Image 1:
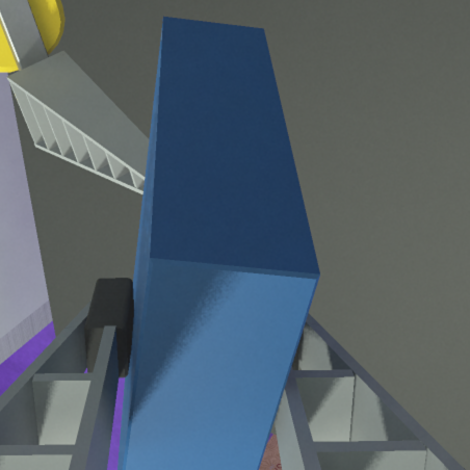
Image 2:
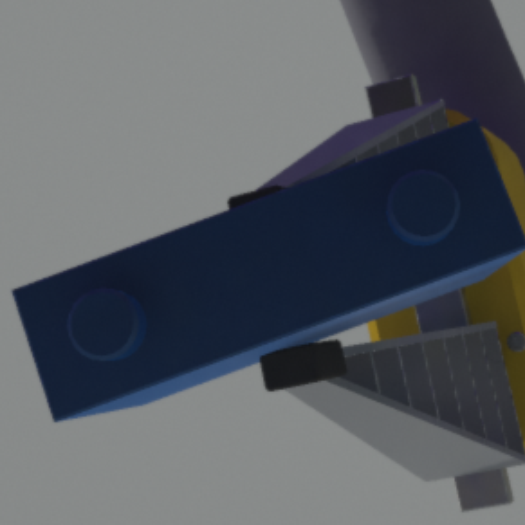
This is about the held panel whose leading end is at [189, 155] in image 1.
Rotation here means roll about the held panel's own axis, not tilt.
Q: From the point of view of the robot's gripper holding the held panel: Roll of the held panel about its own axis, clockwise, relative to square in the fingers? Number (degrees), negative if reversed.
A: 8

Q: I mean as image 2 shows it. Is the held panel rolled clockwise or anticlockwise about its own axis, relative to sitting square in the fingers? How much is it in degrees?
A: anticlockwise, 8°

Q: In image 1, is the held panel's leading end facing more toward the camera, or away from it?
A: away

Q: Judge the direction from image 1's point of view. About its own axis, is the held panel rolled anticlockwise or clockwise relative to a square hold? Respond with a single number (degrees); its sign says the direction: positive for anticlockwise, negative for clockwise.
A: -8
